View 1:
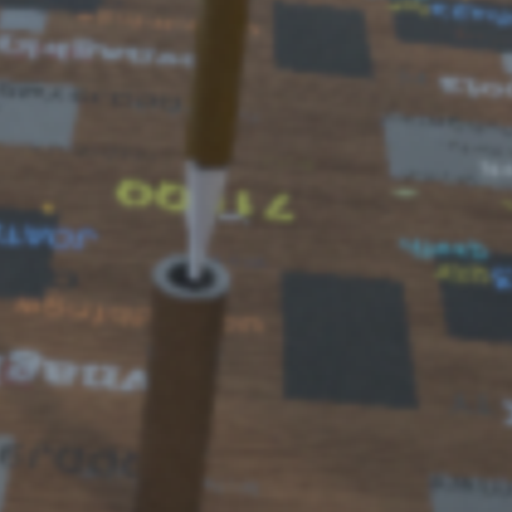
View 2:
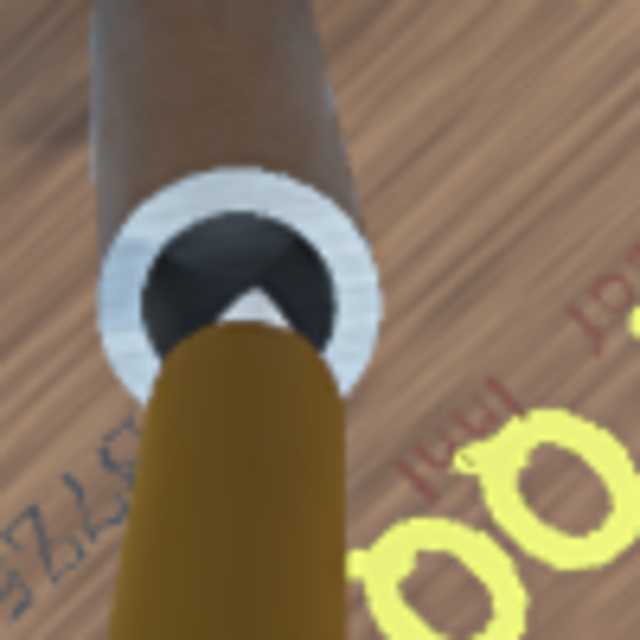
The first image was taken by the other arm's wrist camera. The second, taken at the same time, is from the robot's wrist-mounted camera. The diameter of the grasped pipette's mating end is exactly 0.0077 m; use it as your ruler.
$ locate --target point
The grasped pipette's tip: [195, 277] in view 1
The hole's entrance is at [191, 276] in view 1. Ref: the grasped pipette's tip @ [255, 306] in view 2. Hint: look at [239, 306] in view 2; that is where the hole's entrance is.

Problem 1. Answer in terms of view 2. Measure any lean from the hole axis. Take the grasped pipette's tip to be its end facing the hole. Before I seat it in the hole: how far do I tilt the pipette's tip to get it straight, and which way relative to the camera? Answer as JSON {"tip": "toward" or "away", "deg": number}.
{"tip": "toward", "deg": 5}
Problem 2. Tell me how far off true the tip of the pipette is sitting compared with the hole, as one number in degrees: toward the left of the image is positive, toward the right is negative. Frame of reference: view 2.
-3°
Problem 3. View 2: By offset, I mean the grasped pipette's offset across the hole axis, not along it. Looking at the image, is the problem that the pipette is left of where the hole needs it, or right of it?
It's right of it.
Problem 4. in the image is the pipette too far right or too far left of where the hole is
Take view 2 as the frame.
too far right
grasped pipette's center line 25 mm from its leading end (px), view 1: [208, 154]
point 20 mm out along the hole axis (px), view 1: [200, 183]
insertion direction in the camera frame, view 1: [-0.02, 0.81, 0.59]
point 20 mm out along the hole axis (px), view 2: [255, 426]
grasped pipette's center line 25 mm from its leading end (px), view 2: [246, 419]
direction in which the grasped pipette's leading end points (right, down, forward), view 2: [-0.08, -0.30, 0.95]
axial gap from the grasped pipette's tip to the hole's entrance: 0.2 mm
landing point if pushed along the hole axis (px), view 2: [254, 305]
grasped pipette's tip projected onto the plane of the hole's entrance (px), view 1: [194, 278]
